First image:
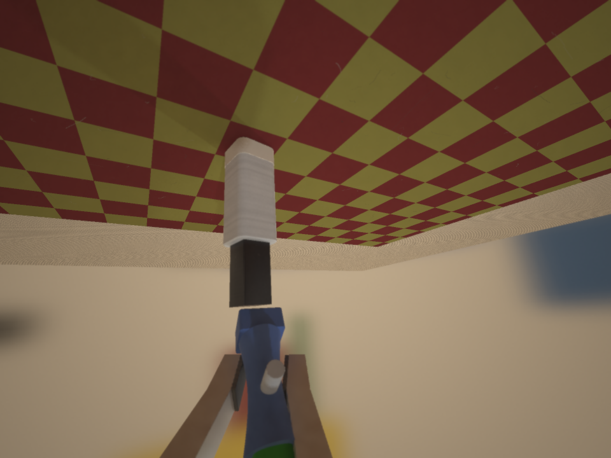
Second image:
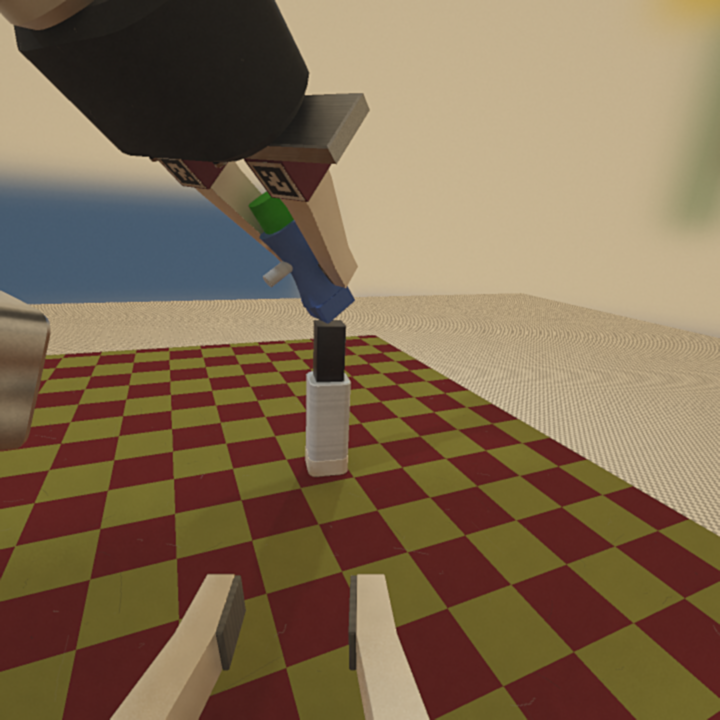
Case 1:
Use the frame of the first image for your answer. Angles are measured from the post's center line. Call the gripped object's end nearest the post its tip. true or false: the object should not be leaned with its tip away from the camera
true
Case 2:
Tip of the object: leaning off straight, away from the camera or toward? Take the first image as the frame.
Away
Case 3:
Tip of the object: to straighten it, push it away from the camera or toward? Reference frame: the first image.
Toward
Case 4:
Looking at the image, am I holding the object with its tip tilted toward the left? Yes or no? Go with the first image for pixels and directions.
Yes
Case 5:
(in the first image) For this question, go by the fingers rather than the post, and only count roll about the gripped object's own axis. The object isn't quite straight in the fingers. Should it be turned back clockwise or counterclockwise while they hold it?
It should be turned back counterclockwise, 15 degrees.
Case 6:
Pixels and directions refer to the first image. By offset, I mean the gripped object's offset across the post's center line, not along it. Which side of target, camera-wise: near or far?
Far.
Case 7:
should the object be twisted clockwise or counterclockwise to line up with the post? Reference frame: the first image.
clockwise
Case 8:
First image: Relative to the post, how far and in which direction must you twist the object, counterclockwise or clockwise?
Twist it 21° clockwise.
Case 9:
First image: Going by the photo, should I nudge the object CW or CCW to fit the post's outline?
Nudge it 21° CW.
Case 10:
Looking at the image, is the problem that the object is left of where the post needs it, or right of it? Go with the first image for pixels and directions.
It's right of it.
